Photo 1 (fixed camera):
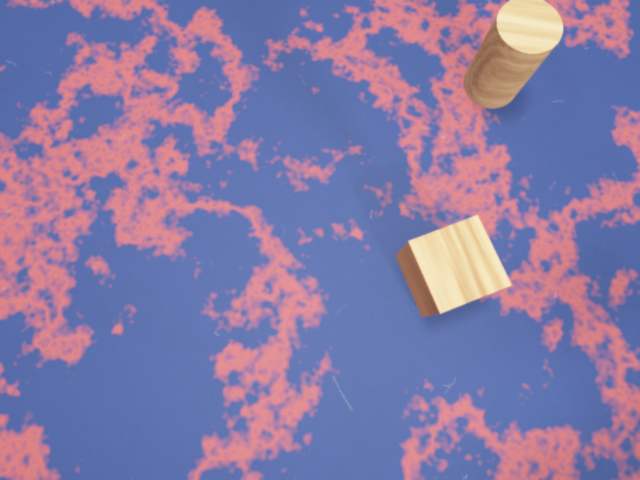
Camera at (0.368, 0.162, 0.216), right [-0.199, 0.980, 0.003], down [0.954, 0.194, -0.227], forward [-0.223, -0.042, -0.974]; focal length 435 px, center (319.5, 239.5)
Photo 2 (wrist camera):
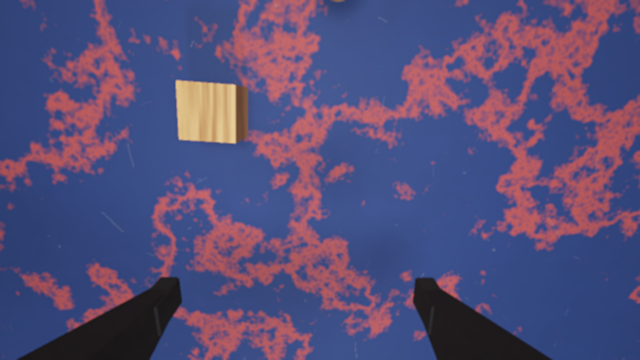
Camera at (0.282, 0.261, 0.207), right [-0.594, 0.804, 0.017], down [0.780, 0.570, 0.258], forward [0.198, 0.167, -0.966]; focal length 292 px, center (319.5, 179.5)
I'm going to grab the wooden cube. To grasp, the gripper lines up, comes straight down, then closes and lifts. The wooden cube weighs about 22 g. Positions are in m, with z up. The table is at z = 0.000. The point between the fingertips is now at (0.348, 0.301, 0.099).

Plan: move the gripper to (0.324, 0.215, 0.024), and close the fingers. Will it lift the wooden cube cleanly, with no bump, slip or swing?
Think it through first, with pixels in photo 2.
Open fingertips: (129, 112) and (292, 114)
Their height above the table: 0.024 m
Way in: clear.
The fingers overlap it by 0.009 m from their tips.
Width at the pads: 0.033 m
Once gripped, the pads press on it head-on.
Weight: about 22 g
Center of mass: (215, 111), 0.001 m horizontally from the middle of where it's gripped
The pads can hold that.
Answer: Yes.
